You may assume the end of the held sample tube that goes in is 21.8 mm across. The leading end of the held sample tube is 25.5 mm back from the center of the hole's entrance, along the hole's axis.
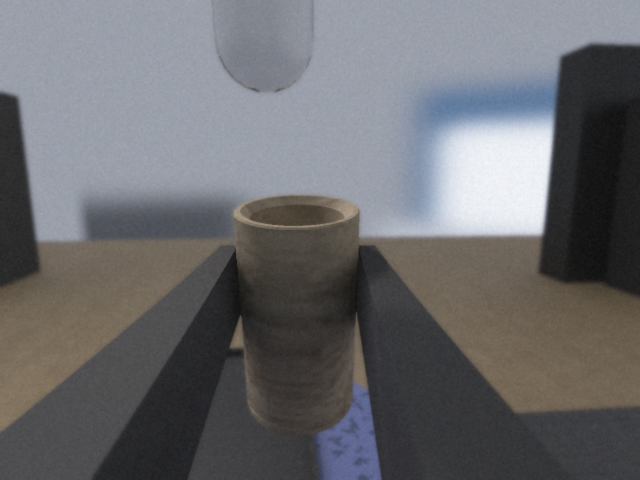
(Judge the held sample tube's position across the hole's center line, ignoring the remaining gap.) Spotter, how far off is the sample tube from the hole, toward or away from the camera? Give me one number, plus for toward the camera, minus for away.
-7 mm
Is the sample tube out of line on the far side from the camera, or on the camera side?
On the far side from the camera, 7 mm.
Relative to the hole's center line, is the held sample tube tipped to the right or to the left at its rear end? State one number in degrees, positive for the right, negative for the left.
0
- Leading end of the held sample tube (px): (266, 92)
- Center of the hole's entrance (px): (297, 208)
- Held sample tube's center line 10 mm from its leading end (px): (264, 43)
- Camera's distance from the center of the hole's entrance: 9.2 cm
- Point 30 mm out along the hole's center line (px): (294, 69)
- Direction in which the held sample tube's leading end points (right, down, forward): [0.00, 0.94, 0.34]
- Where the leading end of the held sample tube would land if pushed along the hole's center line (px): (271, 201)
